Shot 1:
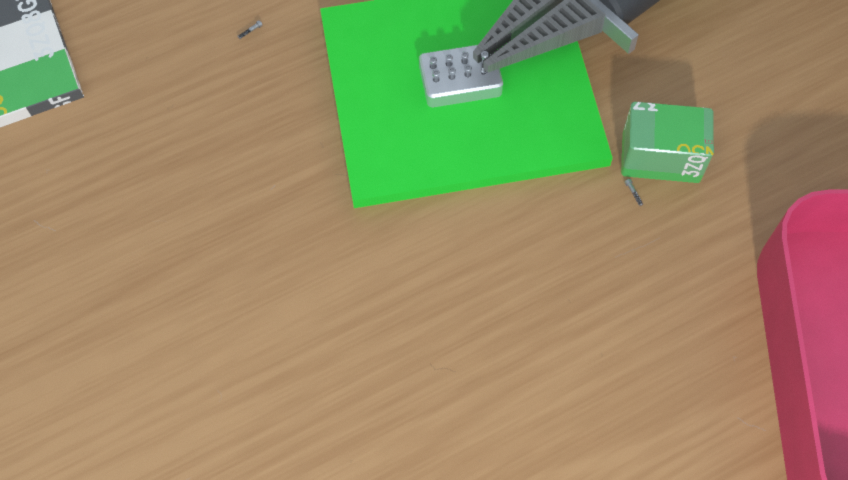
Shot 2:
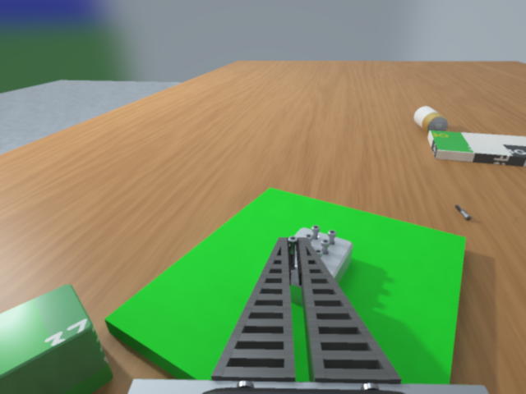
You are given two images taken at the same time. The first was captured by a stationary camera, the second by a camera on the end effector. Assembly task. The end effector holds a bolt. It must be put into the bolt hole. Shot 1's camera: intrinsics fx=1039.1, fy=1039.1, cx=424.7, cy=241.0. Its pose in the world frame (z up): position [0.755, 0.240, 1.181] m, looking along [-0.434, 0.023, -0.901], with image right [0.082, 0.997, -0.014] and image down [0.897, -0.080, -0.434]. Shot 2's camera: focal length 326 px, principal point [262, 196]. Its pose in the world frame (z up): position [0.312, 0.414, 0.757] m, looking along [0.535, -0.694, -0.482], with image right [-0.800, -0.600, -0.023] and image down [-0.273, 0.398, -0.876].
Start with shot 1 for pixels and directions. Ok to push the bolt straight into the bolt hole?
Yes. It's lined up and straight, so push it straight in.
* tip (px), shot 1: [483, 71]
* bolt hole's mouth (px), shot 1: [483, 71]
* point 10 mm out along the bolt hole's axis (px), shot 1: [484, 62]
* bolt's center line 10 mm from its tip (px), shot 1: [484, 61]
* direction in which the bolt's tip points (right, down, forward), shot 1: [0.01, 0.44, 0.90]
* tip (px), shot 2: [292, 266]
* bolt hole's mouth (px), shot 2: [292, 266]
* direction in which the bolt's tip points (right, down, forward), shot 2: [0.02, 0.87, 0.49]
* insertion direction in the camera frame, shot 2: [0.02, 0.88, 0.48]
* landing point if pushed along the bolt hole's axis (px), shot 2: [292, 266]
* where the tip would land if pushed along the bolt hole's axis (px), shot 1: [483, 71]
